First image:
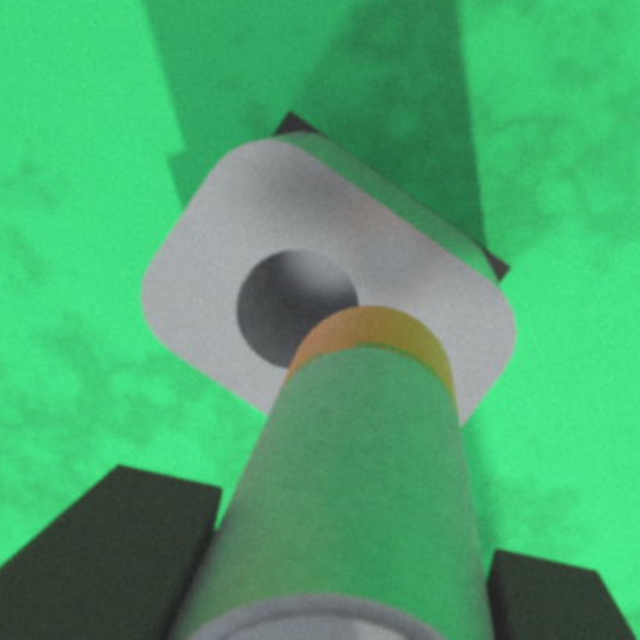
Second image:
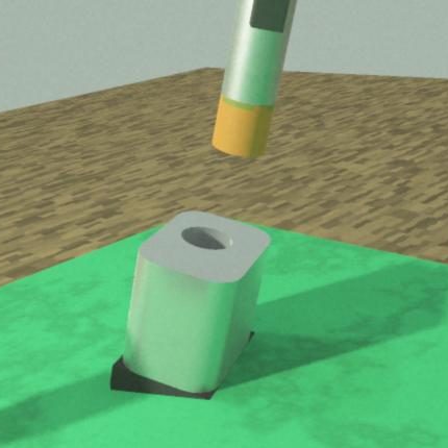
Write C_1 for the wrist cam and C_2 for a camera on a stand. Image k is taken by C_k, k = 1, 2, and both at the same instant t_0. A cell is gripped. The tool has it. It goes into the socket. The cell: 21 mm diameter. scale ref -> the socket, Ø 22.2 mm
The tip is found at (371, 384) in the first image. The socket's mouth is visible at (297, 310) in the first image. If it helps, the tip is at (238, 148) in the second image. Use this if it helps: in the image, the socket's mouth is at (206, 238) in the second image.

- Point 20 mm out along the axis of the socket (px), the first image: (282, 338)
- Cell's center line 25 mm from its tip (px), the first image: (361, 458)
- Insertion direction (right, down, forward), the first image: [0.00, -0.16, 0.99]
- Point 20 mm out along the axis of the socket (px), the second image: (214, 194)
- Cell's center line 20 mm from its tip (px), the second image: (248, 98)
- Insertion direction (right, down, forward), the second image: [-0.18, 0.89, 0.42]
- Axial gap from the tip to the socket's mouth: 46.3 mm
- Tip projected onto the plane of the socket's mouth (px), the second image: (218, 254)
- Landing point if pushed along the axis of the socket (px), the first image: (382, 306)

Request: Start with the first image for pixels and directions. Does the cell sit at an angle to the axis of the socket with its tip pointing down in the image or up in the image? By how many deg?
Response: 0.0°

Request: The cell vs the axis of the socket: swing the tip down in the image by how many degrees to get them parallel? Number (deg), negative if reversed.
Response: 0.0

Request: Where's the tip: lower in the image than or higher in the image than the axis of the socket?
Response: Higher

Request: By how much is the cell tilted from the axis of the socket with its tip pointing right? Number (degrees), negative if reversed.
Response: 0.0

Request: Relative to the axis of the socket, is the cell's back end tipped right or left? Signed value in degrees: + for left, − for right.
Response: 0.0
